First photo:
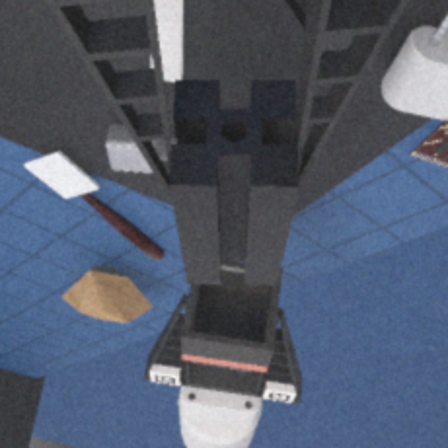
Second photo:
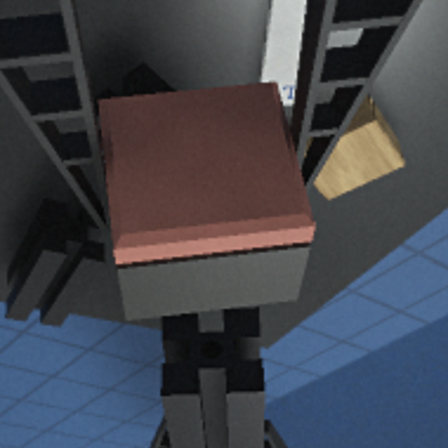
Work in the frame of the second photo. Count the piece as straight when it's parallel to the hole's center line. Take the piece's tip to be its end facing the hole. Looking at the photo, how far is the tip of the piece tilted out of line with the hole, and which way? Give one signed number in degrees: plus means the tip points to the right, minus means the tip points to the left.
-3.6°

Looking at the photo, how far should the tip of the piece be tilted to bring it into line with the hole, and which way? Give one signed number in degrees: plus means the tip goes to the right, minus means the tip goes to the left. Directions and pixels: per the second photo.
3.6°

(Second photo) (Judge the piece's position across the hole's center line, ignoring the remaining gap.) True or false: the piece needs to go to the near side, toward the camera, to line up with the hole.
False

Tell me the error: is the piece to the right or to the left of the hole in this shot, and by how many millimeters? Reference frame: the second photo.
To the right, 4 millimeters

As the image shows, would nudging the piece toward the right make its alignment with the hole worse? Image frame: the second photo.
Yes

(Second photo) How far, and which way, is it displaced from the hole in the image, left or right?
4 mm right

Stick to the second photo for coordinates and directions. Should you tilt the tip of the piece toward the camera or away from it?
toward
